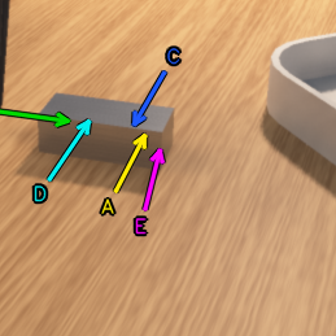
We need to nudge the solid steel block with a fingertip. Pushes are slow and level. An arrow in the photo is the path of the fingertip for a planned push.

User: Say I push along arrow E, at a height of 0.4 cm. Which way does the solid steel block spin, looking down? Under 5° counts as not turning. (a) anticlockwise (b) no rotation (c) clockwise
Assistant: a
